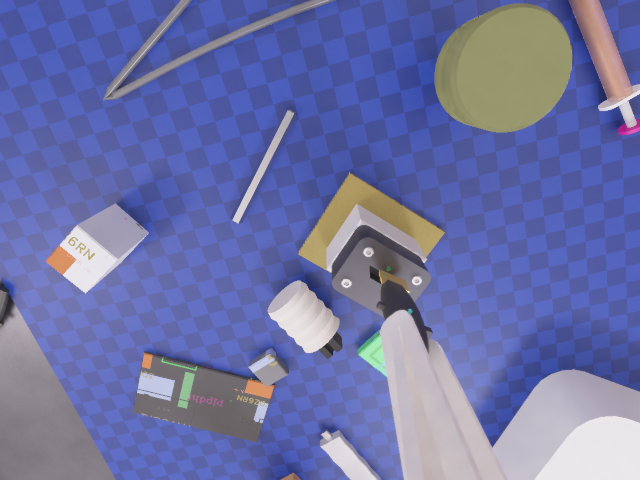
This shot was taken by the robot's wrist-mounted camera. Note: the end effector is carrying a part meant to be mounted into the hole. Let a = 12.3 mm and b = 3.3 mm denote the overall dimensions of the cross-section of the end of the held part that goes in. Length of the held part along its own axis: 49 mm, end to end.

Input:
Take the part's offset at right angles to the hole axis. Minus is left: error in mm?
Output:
3.4 mm
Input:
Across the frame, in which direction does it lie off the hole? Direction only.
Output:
right
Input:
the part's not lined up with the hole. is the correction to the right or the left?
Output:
to the left
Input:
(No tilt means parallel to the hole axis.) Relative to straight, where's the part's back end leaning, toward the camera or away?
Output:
It's leaning away from the camera.
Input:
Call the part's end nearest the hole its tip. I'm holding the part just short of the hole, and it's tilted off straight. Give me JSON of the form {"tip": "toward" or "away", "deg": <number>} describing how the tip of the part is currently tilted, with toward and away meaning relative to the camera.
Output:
{"tip": "toward", "deg": 3}
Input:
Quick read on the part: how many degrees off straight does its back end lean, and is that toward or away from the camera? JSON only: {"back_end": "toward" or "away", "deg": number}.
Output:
{"back_end": "away", "deg": 3}
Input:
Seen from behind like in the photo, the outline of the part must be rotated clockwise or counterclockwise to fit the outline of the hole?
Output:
clockwise
